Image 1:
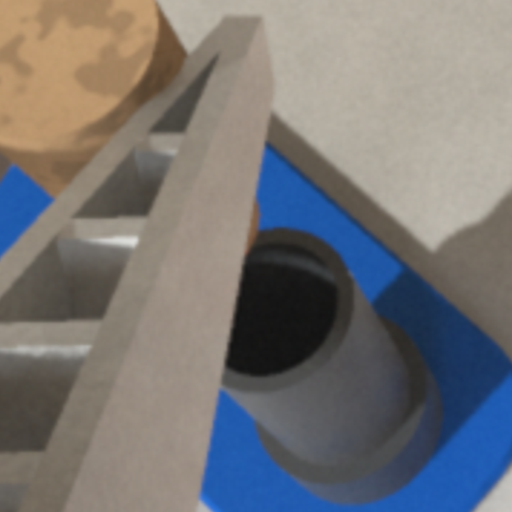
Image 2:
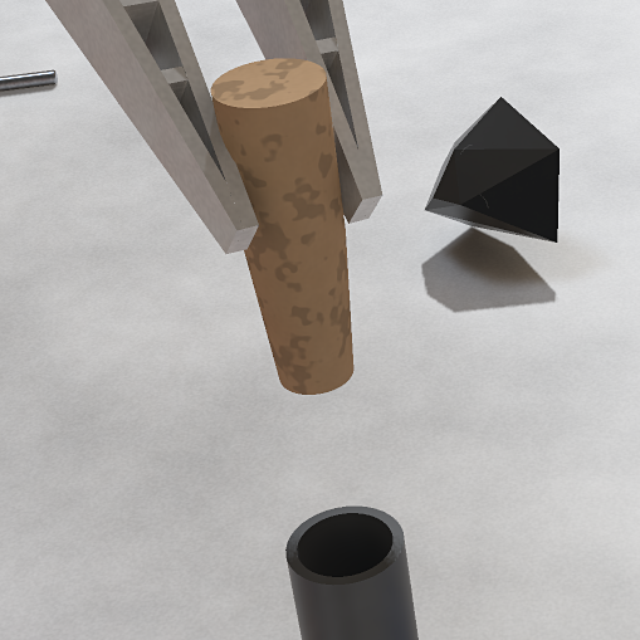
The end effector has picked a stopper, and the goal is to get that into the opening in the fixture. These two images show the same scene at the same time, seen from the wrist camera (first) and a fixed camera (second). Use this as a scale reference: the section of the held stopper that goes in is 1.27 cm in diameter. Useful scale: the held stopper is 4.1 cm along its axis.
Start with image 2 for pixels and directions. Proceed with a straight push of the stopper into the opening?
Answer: Yes. It's lined up and straight, so slide it straight in.

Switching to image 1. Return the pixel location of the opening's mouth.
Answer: (269, 308)

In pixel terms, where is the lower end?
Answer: (201, 224)

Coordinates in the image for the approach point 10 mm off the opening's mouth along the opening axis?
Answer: (248, 281)

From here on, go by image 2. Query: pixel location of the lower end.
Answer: (316, 373)

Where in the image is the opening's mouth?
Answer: (345, 544)

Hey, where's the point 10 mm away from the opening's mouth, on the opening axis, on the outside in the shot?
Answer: (335, 486)

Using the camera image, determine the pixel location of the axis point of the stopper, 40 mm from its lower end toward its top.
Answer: (270, 90)

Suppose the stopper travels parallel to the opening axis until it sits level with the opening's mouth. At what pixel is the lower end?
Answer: (345, 544)

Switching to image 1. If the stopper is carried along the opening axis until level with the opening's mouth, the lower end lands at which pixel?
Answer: (269, 308)
